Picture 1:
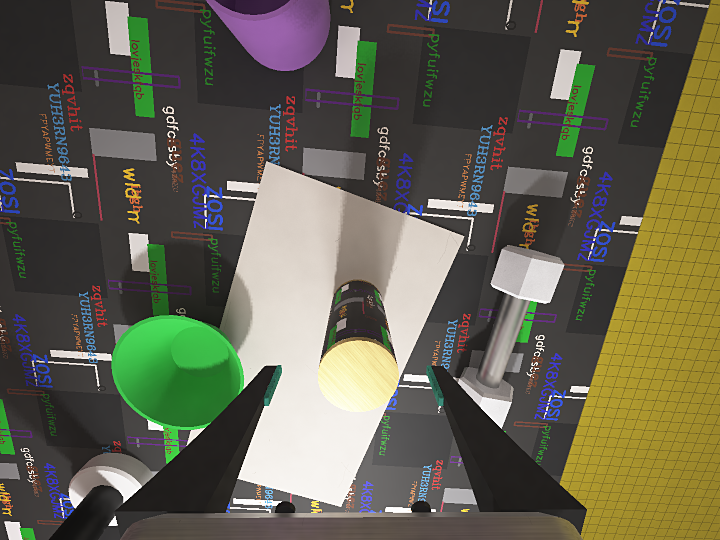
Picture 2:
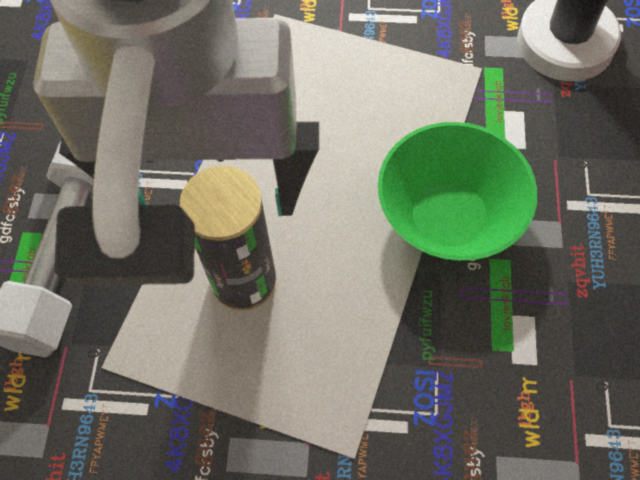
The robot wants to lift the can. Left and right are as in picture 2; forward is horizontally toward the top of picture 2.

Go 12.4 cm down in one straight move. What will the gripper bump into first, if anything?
The can
